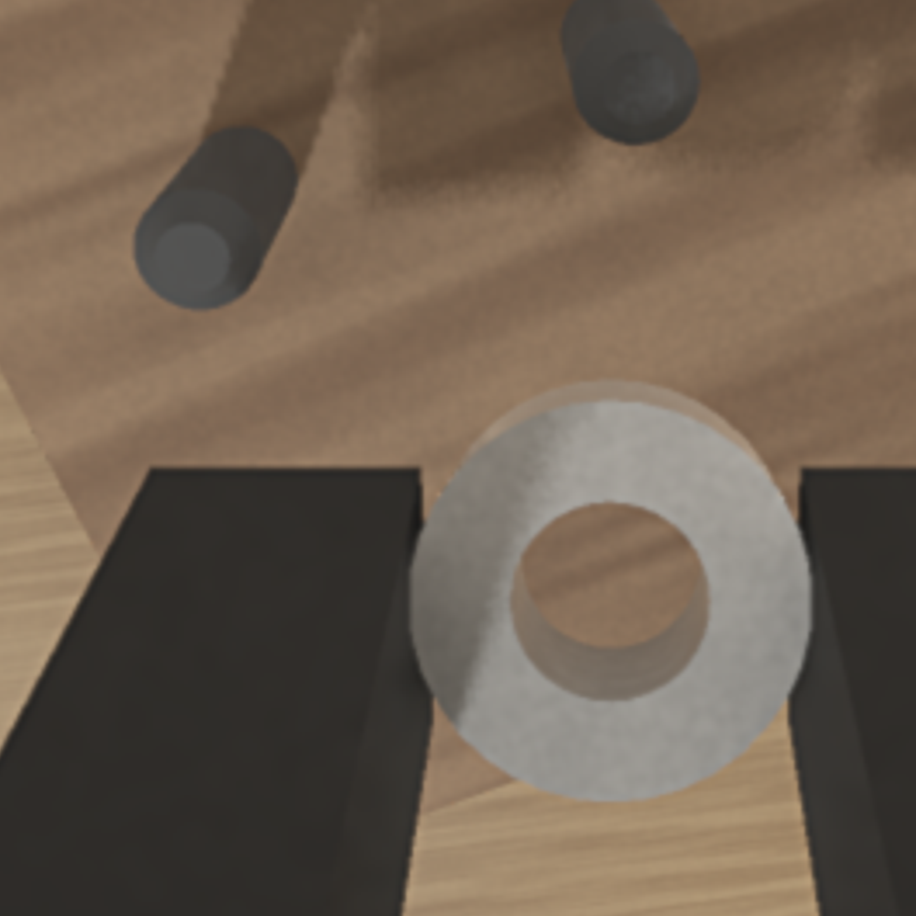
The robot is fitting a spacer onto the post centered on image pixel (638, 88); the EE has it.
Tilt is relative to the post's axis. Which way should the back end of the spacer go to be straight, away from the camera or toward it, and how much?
Away from the camera, 16 degrees.

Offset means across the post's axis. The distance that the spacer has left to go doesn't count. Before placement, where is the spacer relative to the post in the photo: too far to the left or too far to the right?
It's too far to the left.

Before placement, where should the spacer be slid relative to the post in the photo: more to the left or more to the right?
It should be slid more to the right.

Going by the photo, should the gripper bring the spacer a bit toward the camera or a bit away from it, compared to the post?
A bit toward the camera, 22.7 mm.
